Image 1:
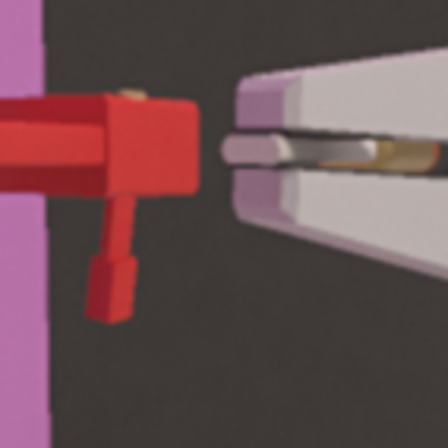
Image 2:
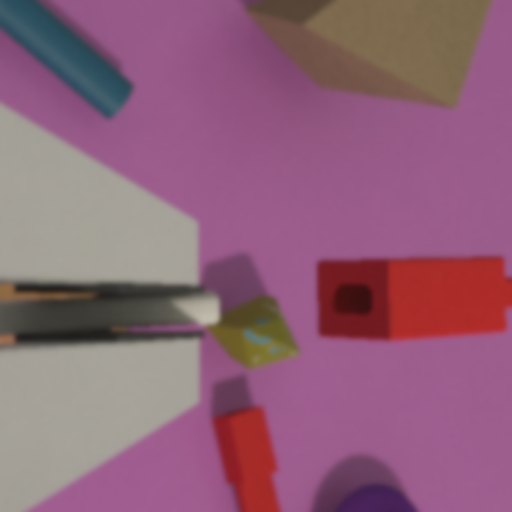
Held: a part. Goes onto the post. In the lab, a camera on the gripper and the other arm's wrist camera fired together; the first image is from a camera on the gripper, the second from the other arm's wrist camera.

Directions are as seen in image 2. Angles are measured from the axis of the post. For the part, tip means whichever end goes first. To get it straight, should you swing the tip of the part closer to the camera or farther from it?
farther

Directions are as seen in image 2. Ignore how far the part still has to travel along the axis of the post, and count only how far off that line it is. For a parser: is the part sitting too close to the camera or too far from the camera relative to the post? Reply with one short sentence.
It is too far from the camera.

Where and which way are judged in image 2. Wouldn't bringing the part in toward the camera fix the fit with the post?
Yes

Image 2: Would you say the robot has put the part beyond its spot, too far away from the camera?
Yes
